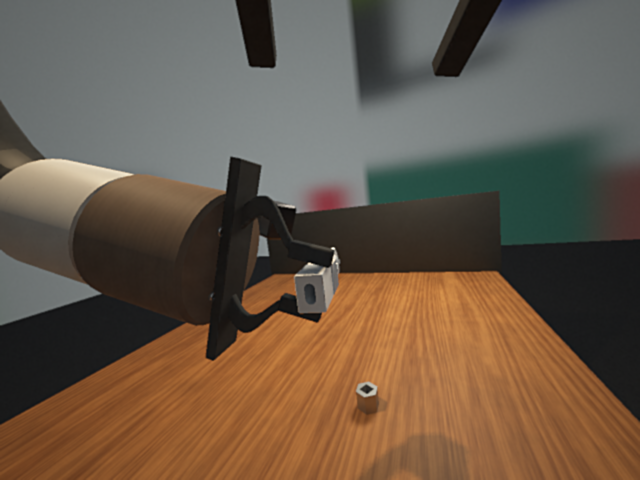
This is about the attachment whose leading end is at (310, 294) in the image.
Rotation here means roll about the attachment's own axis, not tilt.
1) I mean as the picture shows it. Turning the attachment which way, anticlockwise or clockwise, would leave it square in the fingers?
clockwise
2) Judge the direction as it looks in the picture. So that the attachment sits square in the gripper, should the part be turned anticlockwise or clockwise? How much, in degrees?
18° clockwise
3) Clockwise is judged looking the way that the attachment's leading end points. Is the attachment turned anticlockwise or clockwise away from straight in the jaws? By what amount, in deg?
18° clockwise
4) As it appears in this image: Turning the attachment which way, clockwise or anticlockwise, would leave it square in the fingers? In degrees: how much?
18° clockwise
